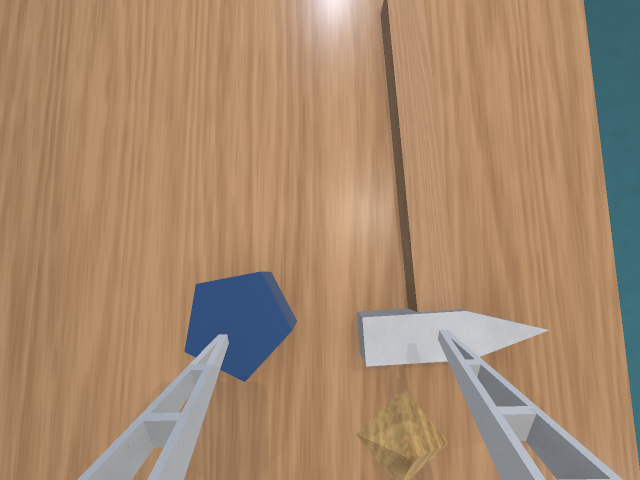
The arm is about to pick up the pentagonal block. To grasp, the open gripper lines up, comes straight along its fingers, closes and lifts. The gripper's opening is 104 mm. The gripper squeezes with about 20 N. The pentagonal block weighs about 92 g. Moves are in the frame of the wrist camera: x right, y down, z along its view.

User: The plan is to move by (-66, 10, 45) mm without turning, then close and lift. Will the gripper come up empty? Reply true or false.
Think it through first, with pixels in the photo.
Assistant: Open fingertips: (146, 330) and (307, 327)
Their height above the table: 22 mm
Way in: clear.
The fingers overlap it by 19 mm from their tips.
Width at the pads: 64 mm
Once gripped, the pads press on it head-on.
Weight: about 92 g
Center of mass: (243, 318)
The pads can hold that.
Answer: false
